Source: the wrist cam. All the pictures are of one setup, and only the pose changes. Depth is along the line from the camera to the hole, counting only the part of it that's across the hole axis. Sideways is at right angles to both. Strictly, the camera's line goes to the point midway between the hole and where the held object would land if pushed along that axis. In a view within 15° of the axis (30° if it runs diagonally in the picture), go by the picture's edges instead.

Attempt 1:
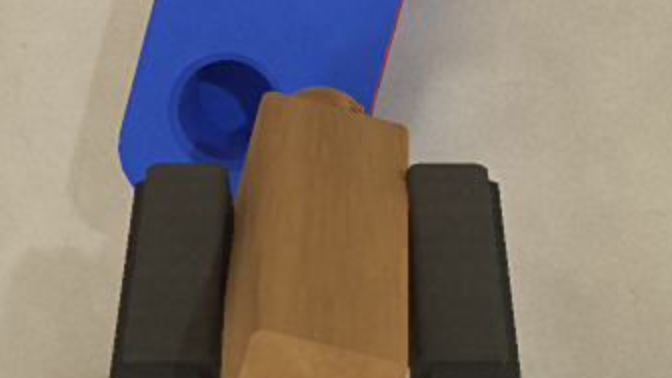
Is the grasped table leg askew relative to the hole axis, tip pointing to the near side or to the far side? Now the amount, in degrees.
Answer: 2° to the near side
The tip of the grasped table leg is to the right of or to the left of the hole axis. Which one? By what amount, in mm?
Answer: 14.1 mm right
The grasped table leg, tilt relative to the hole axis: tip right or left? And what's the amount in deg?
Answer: 7° left
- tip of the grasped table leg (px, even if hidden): (319, 134)
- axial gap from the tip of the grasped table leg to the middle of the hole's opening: 8.6 mm

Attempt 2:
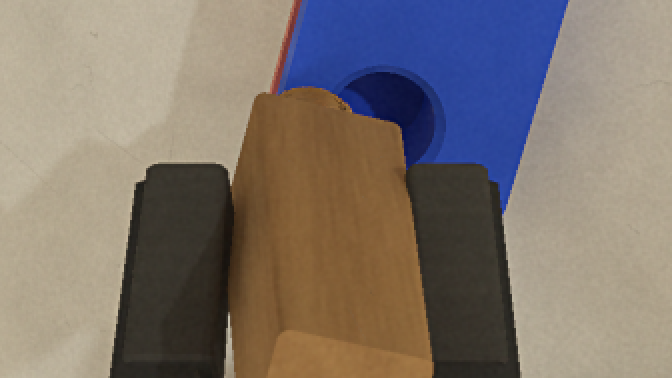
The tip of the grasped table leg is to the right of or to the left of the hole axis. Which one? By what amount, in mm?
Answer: 11.6 mm left
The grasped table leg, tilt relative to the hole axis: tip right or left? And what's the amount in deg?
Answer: 2° left
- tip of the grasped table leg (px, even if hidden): (306, 134)
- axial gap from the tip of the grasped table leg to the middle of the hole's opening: 1.8 mm

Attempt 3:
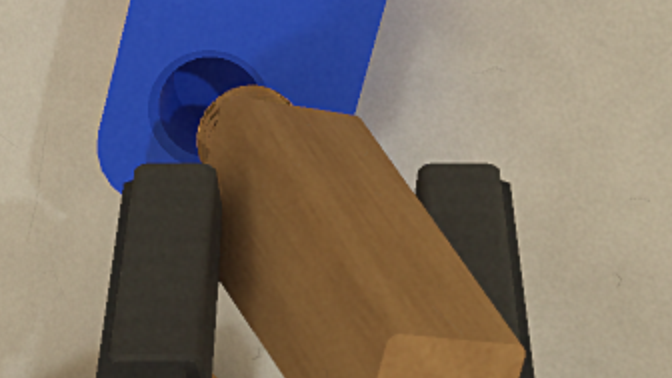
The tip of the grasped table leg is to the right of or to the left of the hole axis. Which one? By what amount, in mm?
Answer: 6.5 mm right
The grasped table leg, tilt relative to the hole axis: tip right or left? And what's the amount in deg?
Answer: 17° left
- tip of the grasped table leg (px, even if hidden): (247, 133)
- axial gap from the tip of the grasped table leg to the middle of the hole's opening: 6.5 mm

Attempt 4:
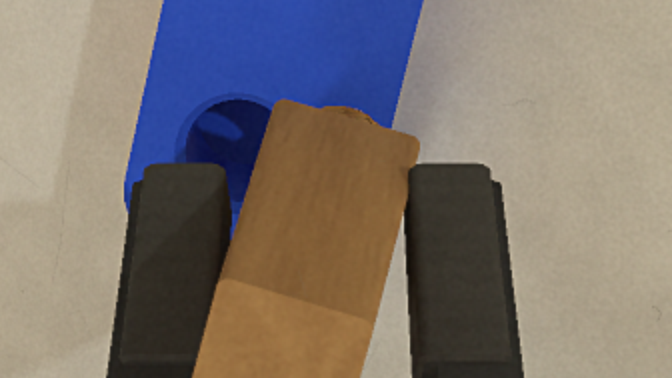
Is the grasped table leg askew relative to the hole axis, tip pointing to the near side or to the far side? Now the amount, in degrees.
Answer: 5° to the far side
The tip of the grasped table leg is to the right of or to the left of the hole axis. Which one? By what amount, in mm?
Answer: 15.3 mm right
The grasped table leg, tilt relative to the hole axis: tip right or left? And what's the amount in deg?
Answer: 5° right
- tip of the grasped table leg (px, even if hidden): (338, 155)
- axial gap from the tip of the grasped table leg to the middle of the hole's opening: 2.2 mm

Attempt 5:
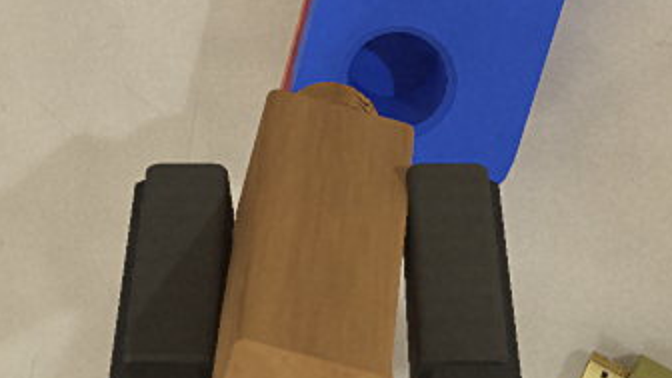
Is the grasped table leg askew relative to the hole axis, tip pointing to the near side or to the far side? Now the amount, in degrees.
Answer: 1° to the far side
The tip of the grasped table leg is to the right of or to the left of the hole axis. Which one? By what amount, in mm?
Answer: 11.3 mm left
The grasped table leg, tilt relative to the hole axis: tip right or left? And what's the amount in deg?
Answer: 2° right
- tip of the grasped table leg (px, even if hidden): (329, 129)
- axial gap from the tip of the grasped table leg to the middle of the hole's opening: 11.5 mm

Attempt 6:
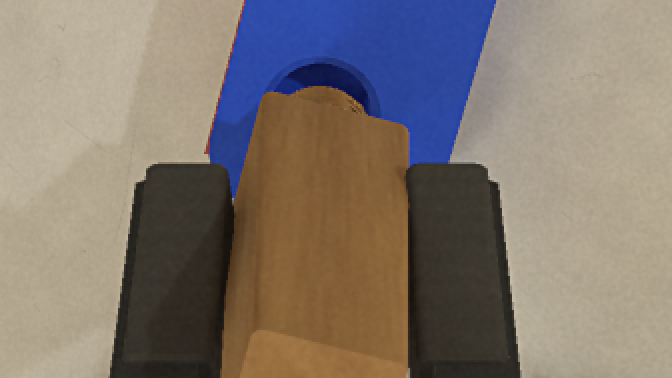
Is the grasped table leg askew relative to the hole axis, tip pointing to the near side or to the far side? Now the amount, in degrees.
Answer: 0°
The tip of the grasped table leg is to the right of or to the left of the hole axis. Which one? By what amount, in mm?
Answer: 0.0 mm
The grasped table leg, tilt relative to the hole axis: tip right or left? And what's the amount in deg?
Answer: 0°
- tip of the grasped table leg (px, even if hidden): (319, 134)
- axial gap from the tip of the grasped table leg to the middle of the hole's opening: 8.7 mm

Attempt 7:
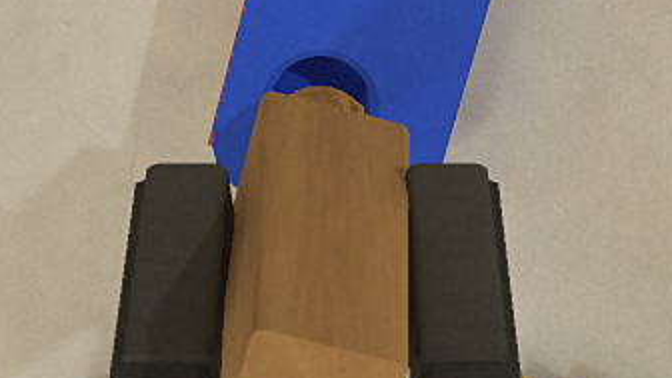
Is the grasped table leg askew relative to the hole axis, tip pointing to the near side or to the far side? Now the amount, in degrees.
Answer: 0°
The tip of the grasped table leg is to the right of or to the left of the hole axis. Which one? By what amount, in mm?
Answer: 0.0 mm
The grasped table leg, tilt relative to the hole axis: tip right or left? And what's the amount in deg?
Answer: 0°
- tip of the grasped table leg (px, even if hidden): (319, 134)
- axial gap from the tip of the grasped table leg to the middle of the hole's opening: 13.4 mm

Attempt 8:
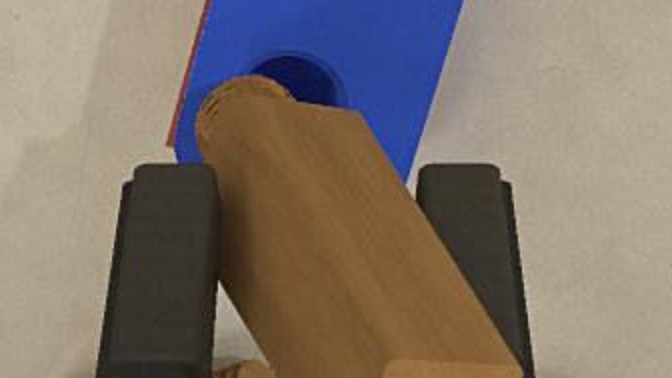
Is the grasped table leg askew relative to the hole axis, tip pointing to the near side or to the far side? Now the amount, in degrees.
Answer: 3° to the near side
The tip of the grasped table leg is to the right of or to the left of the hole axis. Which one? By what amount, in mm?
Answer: 6.4 mm left
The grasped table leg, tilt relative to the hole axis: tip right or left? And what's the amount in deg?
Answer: 14° left
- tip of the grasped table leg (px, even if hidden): (245, 123)
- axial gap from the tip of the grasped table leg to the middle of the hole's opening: 8.7 mm
